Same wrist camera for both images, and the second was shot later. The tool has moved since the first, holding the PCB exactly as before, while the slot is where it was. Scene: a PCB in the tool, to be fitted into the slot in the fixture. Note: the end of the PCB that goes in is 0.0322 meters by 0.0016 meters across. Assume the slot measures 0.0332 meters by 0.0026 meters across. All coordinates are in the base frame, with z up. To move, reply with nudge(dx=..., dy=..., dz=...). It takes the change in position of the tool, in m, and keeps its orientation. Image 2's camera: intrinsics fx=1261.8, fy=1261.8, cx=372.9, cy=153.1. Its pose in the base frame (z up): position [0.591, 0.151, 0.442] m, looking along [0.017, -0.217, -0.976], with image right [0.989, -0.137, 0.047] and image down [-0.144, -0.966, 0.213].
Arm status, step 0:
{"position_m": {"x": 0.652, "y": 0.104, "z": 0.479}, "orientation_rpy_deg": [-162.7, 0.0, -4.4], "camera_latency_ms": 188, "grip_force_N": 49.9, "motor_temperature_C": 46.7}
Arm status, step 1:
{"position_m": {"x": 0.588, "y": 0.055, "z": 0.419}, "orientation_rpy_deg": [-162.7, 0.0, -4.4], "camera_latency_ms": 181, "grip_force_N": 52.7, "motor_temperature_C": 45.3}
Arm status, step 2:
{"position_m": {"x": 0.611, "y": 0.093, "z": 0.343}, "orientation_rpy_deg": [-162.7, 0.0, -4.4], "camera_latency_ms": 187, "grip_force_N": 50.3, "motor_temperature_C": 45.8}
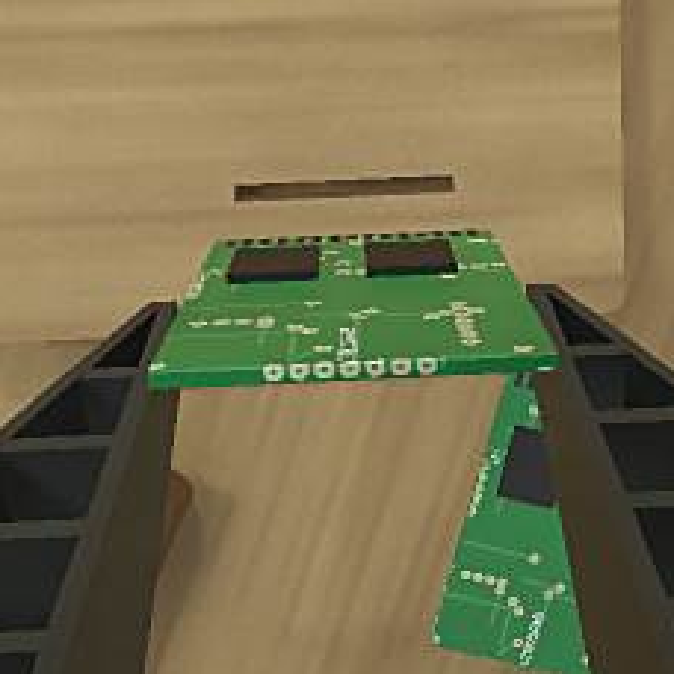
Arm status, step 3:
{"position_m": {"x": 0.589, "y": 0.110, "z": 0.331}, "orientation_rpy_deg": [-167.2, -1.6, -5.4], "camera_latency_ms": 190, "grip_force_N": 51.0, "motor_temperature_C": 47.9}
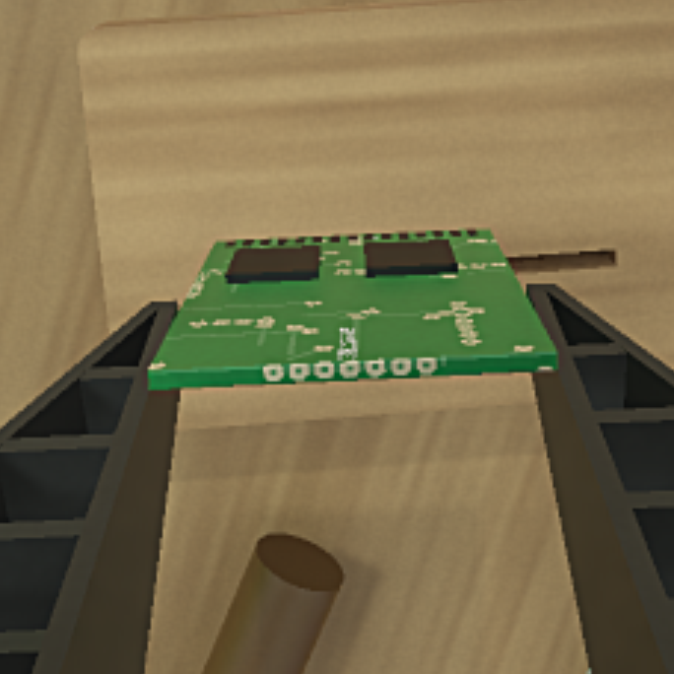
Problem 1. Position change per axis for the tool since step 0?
{"x": -0.063, "y": 0.006, "z": -0.148}

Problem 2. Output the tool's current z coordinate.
0.331 m
